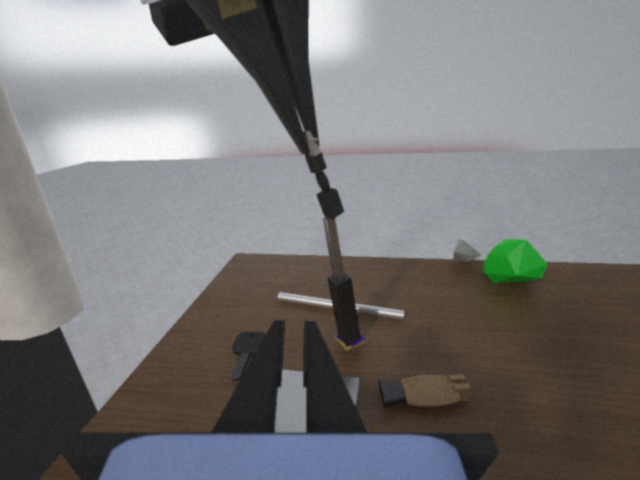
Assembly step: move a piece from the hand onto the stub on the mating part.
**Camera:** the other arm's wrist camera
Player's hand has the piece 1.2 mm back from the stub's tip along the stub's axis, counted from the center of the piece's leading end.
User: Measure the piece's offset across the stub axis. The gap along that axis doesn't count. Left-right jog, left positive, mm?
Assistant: 4.3 mm
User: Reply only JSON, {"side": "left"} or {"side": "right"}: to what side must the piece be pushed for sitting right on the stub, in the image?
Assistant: {"side": "left"}
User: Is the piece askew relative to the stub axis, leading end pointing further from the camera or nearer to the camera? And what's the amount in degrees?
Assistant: Further, 3°
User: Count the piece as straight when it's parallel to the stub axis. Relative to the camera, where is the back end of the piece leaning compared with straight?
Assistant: Toward the camera
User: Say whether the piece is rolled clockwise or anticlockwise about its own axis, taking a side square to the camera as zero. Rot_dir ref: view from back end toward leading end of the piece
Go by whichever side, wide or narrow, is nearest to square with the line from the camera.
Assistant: Anticlockwise
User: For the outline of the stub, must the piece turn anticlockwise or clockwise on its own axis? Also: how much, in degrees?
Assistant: Can't tell exactly from this view: probably between 12° clockwise and 18° anticlockwise. I'd look again from closer, or from another side.
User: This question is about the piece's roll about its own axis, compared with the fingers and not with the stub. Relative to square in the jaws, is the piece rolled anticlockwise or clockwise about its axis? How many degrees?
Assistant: Can't tell exactly from this view: somewhere between 18° clockwise and 12° anticlockwise. I'd look again from closer, or from another side.
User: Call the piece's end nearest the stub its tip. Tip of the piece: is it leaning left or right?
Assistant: Right.
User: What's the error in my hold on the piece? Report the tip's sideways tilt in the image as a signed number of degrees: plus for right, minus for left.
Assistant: 9°
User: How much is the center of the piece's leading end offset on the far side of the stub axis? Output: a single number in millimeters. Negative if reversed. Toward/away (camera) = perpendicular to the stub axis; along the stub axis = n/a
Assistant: -0.5
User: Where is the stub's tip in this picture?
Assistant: (328, 216)
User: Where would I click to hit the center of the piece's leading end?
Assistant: (334, 214)
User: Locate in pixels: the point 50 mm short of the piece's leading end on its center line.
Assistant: (310, 145)
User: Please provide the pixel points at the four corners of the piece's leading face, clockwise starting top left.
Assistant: (323, 216), (335, 208), (345, 211), (333, 219)
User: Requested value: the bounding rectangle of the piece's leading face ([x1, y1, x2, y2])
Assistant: [323, 208, 345, 219]
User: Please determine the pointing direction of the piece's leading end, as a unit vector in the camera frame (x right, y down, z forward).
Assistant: [0.32, 0.81, 0.50]
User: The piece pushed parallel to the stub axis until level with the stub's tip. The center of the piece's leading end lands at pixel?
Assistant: (334, 215)
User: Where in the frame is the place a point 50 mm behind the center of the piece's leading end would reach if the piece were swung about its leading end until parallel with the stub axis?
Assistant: (322, 141)
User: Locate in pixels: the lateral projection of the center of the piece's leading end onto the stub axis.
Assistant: (328, 215)
